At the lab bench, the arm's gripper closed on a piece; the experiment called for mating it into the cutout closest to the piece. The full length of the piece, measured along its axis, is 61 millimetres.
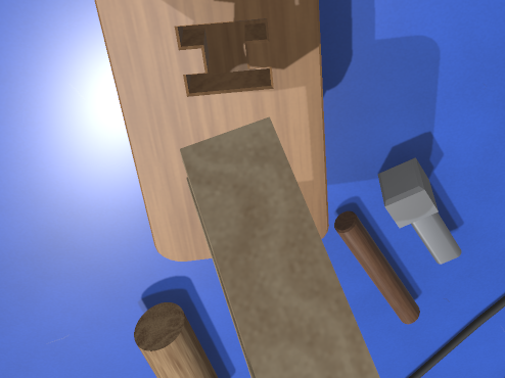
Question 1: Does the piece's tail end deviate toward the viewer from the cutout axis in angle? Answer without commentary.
No

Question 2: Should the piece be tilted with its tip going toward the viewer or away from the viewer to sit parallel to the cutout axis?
Away

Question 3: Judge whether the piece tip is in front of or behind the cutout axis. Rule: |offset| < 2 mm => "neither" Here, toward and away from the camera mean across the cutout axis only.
Behind

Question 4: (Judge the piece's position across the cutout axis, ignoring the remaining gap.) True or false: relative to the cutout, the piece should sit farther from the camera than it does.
False

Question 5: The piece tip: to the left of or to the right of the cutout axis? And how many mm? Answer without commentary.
Right, 1 mm

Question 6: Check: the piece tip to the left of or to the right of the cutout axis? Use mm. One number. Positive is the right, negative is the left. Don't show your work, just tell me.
1

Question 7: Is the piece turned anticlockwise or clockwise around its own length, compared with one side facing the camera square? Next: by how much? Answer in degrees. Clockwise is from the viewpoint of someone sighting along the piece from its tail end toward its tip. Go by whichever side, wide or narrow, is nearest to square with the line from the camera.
Clockwise, 6 deg
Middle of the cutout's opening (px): [226, 58]
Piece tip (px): [227, 152]
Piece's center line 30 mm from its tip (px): [293, 328]
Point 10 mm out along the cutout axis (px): [224, 93]
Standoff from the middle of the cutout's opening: 17 mm
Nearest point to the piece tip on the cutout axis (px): [223, 121]
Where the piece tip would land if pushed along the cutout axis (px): [229, 88]
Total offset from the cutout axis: 7 mm
